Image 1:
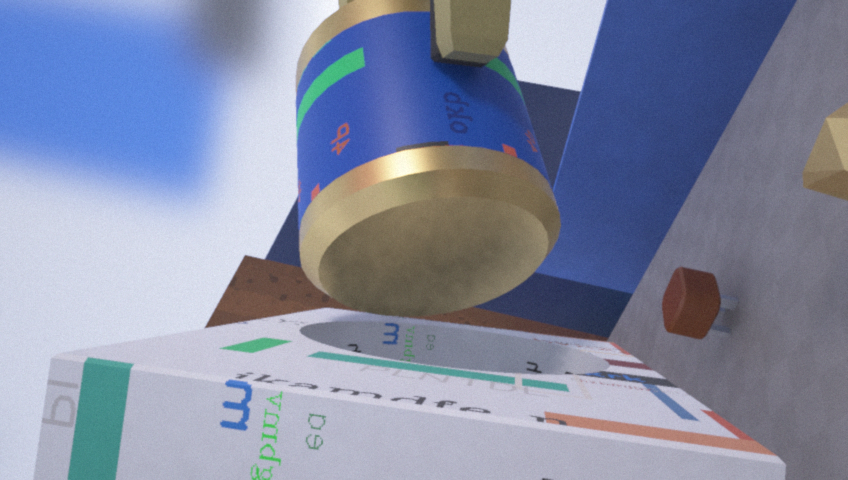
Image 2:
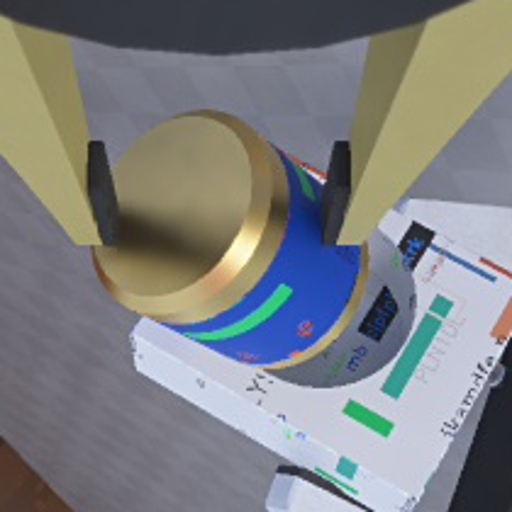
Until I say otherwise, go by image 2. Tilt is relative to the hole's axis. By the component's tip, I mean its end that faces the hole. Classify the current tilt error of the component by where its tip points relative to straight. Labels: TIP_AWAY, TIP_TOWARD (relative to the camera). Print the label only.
TIP_AWAY
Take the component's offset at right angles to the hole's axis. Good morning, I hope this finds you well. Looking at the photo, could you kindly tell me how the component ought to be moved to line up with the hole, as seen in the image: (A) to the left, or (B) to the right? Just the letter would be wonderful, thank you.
B
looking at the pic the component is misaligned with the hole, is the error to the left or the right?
to the left
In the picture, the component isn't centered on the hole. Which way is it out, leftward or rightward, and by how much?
Leftward, 5.6 mm
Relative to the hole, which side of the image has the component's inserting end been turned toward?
Right
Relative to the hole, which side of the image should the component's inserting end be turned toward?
Left
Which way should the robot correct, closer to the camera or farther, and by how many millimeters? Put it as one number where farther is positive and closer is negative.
+1.6 mm
